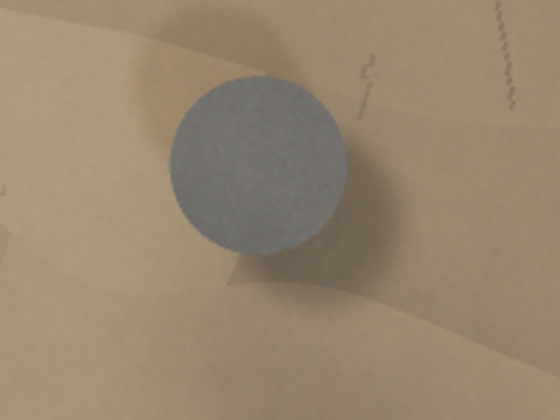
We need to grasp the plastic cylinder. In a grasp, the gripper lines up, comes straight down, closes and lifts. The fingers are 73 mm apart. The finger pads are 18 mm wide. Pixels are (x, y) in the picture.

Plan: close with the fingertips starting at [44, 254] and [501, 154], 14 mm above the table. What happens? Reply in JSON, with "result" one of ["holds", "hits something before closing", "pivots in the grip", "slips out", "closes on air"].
{"result": "holds"}
